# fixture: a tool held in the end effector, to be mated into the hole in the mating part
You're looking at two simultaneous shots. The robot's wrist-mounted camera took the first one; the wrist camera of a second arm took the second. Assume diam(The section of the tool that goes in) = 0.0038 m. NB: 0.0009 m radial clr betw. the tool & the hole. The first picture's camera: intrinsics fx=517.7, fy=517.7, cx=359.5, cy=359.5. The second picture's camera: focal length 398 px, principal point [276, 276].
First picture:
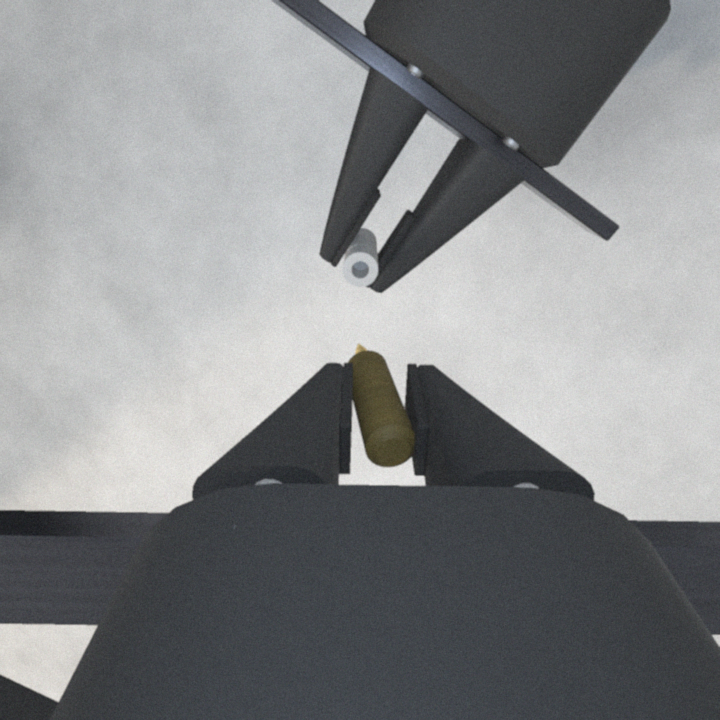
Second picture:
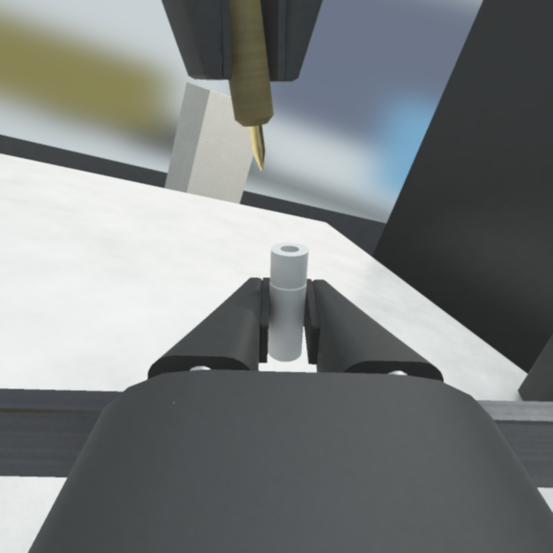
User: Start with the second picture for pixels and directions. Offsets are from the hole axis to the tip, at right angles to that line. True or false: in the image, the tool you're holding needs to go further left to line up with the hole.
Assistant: False
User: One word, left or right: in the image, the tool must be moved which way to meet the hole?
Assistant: right
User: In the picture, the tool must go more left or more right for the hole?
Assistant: More right
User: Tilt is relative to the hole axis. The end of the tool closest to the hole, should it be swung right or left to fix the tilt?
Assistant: It should be swung left.
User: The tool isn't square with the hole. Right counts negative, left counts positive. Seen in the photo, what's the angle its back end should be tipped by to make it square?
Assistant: -8.9°
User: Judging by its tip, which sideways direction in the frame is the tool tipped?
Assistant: Right
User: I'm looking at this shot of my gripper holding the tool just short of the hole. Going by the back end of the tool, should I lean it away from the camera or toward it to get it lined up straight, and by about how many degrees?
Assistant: Away from the camera, 3.4°
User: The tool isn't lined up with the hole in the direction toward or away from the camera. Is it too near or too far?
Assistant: Too far
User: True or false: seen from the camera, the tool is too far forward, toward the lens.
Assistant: False
